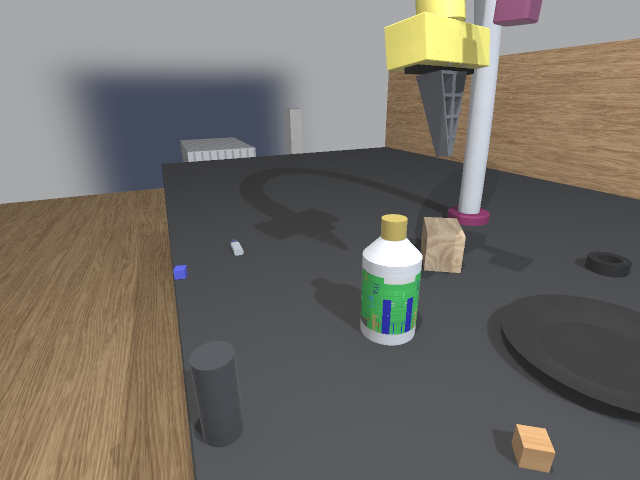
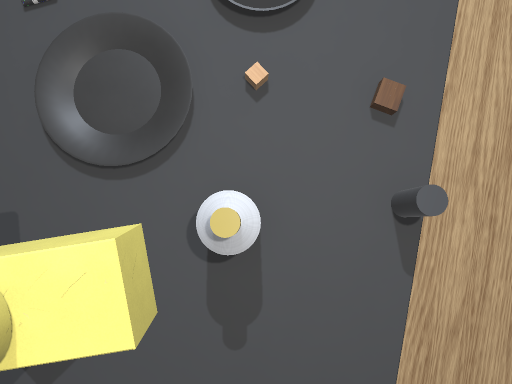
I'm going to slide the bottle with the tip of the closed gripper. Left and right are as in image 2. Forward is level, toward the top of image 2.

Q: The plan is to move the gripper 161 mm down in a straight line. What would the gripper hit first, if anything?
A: Nothing
